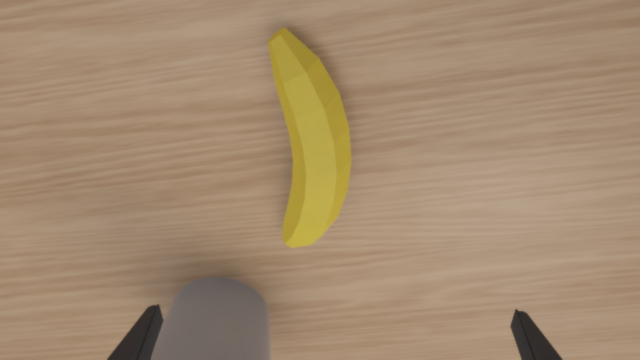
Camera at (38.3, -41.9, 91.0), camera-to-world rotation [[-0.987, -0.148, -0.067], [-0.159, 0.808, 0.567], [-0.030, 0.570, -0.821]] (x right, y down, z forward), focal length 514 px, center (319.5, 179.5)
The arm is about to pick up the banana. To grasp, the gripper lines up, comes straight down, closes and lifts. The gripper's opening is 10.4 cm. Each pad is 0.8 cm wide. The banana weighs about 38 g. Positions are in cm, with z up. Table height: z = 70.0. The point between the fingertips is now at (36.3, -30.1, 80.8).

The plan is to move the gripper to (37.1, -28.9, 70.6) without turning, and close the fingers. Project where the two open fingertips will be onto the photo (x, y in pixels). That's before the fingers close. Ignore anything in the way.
(205, 159) and (426, 161)

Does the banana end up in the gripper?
Yes

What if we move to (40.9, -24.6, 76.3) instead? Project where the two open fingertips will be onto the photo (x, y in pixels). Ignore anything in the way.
(82, 303) and (327, 307)

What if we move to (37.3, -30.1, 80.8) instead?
(126, 308) and (479, 314)

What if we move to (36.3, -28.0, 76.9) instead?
(190, 270) and (462, 274)

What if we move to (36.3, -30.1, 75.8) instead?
(198, 210) and (475, 213)

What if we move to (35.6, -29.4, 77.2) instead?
(208, 251) and (495, 255)

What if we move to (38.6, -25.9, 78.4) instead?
(118, 329) and (392, 333)

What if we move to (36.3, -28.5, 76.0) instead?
(196, 245) and (462, 248)
